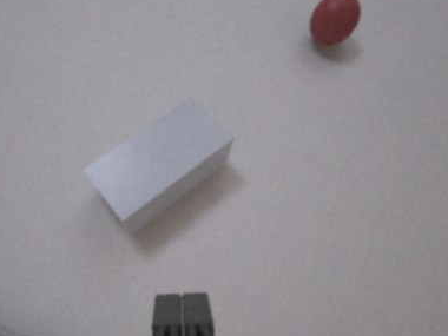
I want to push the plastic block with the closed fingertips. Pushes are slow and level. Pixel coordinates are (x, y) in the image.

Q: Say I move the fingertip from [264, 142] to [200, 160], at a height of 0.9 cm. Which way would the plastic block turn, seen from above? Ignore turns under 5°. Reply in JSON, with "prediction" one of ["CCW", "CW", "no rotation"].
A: {"prediction": "no rotation"}
